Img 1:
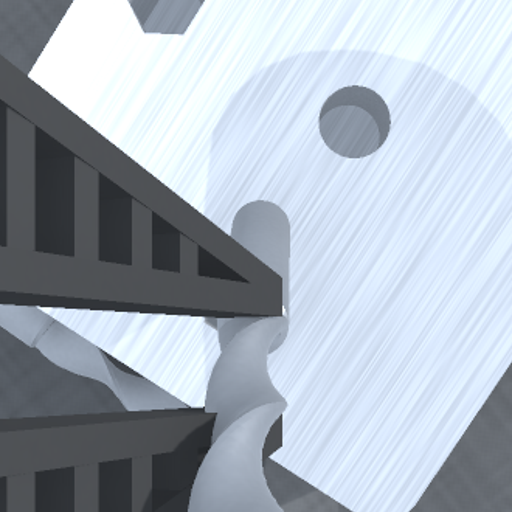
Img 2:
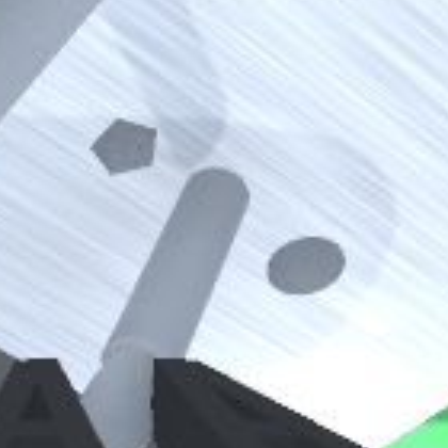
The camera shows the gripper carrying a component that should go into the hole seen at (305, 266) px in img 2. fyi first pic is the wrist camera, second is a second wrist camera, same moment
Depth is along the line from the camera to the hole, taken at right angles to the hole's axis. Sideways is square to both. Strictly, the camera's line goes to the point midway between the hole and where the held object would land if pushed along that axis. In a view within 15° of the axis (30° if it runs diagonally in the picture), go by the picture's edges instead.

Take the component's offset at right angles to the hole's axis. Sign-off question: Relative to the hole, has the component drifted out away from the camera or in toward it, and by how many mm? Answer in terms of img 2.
In toward the camera, 15.8 mm

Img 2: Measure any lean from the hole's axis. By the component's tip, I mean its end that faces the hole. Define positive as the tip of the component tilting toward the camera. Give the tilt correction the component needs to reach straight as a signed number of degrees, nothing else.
9

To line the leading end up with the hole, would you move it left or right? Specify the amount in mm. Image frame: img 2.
right, 7.3 mm

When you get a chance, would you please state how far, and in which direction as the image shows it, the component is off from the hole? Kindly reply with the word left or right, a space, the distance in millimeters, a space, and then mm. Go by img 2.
left 7.3 mm

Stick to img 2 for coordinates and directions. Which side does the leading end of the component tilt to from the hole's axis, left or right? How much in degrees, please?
right, 19°

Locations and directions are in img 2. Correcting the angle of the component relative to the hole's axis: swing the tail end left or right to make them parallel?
right
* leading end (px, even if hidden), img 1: [261, 226]
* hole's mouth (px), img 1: [354, 122]
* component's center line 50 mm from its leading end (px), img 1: [245, 414]
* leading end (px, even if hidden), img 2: [217, 192]
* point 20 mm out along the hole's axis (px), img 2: [338, 385]
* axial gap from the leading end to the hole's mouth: 2.4 mm
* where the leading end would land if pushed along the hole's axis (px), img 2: [215, 180]
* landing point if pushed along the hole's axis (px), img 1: [261, 227]

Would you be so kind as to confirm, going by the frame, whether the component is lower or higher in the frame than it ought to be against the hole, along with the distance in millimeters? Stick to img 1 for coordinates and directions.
Lower, 13.0 mm
